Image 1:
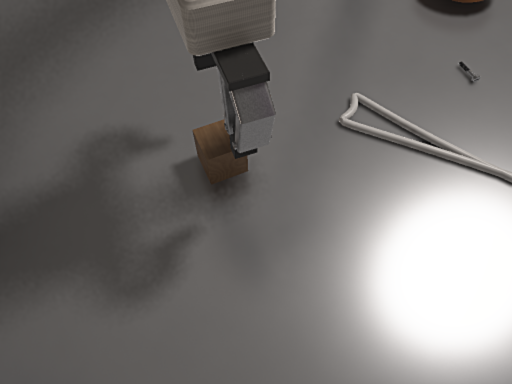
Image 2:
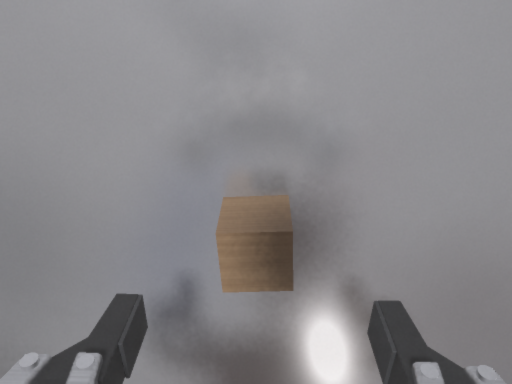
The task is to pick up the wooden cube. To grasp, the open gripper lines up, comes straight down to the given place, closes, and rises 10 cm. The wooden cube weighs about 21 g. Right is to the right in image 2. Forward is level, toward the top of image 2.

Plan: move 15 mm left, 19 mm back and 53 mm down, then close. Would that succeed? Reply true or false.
true
